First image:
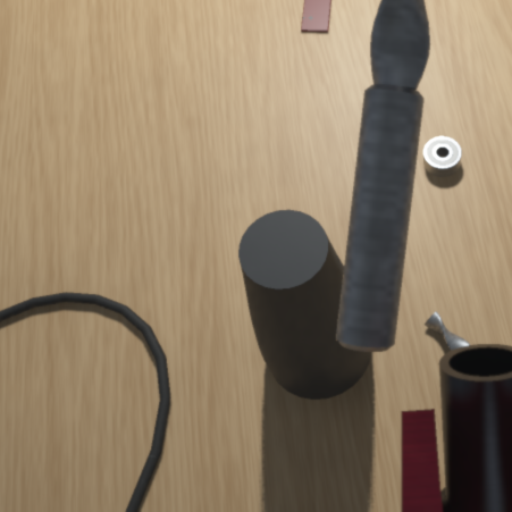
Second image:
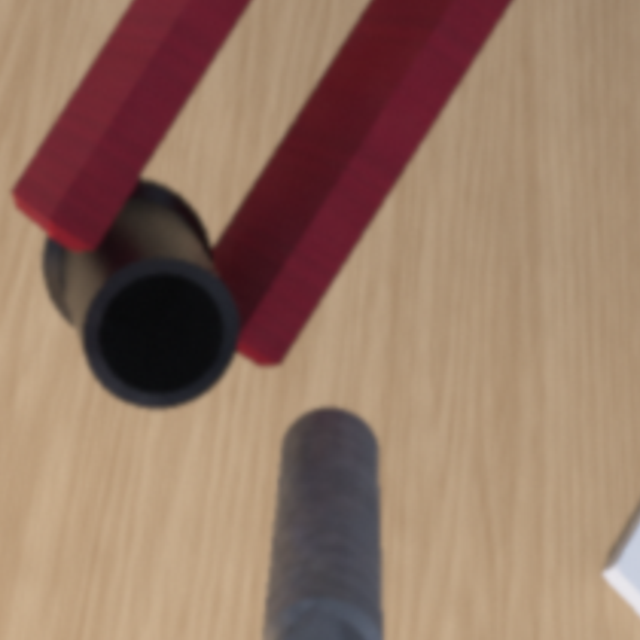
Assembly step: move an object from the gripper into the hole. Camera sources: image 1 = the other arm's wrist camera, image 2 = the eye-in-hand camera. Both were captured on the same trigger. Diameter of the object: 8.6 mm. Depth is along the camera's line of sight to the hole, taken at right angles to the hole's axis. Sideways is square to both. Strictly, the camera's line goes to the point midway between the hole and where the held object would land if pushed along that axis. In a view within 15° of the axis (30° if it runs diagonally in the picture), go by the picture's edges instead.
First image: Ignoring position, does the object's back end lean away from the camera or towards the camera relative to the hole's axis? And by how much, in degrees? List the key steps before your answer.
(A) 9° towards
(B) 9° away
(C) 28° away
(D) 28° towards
If it were straight, the object would be seen about 69° from end-on
It's seen about 78° from end-on
Its back end leans 78 - 69 = 9° away from the camera, so its leading end points towards the camera
Final answer: B
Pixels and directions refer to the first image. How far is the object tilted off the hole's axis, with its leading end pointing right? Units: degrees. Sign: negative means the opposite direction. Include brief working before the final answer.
Leading end at x=364, y=346
30 mm back along its center line: x=388, y=141
If it were straight, that would be at x=349, y=140
The difference has a component of 37.6 px right
At about 7.15 px/mm, that's 37.6 / 7.15 = 5.3 mm
Its back end leans asin(5.3 / 30) = 10° that way, so its leading end points left
Final answer: -10
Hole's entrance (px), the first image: x=485, y=361
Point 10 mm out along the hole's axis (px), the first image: x=483, y=296
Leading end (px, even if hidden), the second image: x=330, y=448
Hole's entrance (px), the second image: x=161, y=334
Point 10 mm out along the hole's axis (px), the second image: x=178, y=370
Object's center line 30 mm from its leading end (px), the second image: x=323, y=608
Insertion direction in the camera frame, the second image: [-0.16, -0.27, 0.95]
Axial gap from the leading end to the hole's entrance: 3.5 mm
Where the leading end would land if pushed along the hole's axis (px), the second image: x=321, y=435
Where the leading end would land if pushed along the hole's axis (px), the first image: x=366, y=368
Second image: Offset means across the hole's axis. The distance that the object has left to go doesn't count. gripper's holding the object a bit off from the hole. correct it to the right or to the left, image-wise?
to the left
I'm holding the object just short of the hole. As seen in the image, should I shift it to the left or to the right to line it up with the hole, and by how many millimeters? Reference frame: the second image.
To the left, 8.1 mm
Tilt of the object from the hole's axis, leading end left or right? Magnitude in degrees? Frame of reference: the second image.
Right, 13°
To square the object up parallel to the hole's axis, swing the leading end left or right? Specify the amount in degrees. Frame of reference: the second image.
Left, 13°
